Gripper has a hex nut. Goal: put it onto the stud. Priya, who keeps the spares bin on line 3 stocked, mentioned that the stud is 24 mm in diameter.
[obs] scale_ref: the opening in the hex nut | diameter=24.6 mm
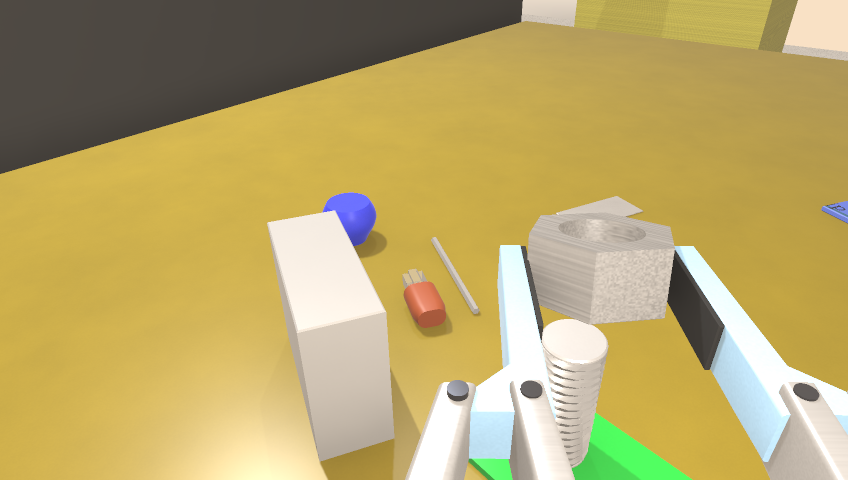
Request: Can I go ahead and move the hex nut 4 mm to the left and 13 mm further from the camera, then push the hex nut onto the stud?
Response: Not yet. Tilt the hex nut's top 4° to the right and 14° nearer to the camera, pivoting on its bottom. Then make that move, and guide it straight on.

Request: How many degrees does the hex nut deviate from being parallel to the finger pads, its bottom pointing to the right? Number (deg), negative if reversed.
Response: -1
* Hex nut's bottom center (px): x=594, y=294
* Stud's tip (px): x=574, y=338
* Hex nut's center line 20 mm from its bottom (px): x=601, y=231
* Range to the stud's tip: 20.4 cm
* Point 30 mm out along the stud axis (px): x=586, y=267
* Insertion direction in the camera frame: [0.01, 0.85, 0.53]
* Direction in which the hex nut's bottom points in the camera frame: [-0.01, 0.95, 0.31]
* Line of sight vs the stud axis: 50°
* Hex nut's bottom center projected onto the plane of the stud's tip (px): x=581, y=365
